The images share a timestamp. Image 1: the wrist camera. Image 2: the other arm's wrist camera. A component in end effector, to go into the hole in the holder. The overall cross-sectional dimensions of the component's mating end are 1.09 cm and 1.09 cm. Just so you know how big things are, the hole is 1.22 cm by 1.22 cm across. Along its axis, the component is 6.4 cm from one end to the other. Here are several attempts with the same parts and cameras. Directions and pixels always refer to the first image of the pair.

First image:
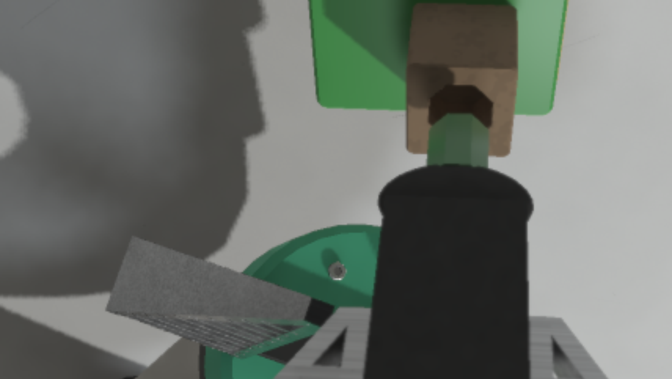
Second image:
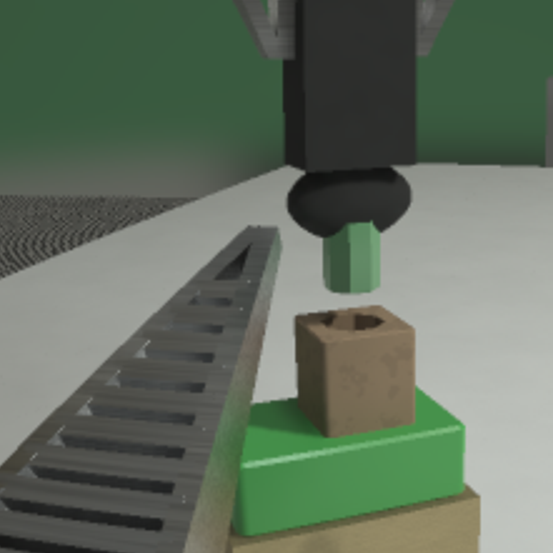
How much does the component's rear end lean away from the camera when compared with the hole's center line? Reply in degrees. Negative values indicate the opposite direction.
0
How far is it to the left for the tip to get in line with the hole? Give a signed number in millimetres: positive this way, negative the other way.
0.0
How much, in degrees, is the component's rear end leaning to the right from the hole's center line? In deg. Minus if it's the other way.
0
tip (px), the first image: (458, 137)
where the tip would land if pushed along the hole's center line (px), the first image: (459, 113)

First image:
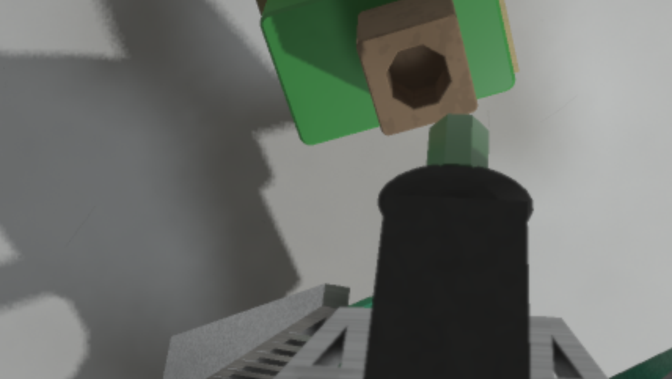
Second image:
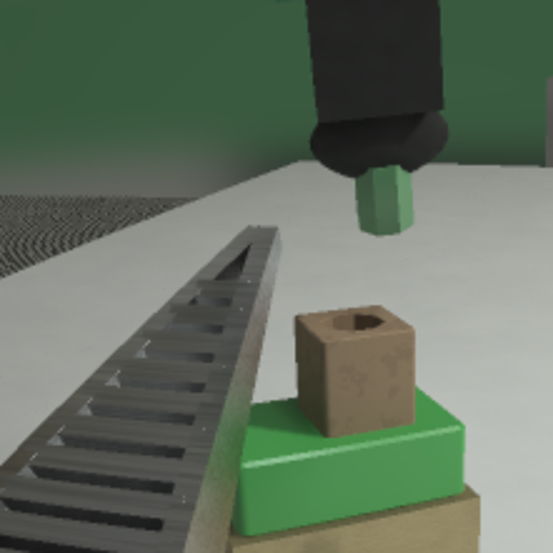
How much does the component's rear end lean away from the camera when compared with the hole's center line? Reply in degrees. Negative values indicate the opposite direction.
15
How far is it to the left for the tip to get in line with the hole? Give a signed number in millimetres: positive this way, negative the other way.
6.0
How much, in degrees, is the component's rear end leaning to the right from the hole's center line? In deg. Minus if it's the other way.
-8
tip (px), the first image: (458, 137)
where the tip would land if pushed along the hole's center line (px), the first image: (451, 97)
